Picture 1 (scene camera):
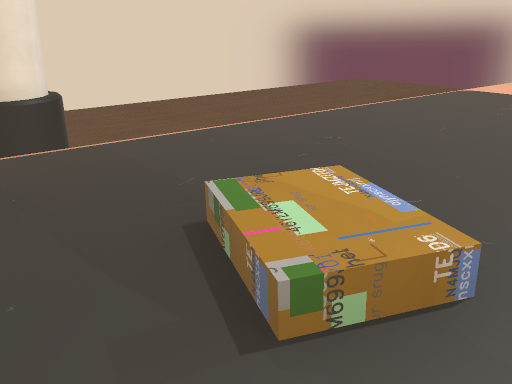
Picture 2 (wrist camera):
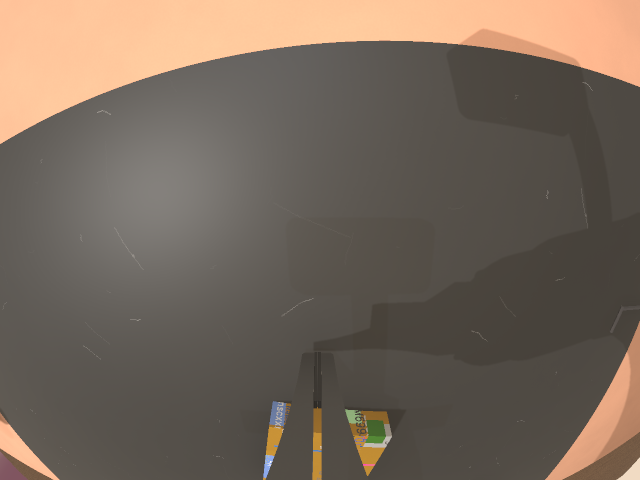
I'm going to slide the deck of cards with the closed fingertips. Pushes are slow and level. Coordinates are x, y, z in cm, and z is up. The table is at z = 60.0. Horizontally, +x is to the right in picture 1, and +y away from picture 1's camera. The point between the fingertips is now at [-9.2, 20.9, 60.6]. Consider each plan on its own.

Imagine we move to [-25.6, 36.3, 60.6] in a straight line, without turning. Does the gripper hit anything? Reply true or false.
true

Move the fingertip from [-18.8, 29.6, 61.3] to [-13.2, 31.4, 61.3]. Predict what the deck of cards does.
It slides, and turns clockwise by about 40° (seen from above).

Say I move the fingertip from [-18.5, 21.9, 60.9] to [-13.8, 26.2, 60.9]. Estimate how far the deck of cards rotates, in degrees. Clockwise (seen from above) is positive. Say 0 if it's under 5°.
-17
